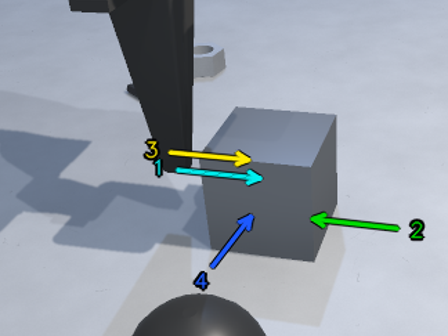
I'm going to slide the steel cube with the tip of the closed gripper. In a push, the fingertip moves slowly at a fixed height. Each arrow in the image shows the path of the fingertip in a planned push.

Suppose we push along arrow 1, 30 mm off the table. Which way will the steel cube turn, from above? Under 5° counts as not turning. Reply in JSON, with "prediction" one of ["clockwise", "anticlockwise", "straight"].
{"prediction": "straight"}
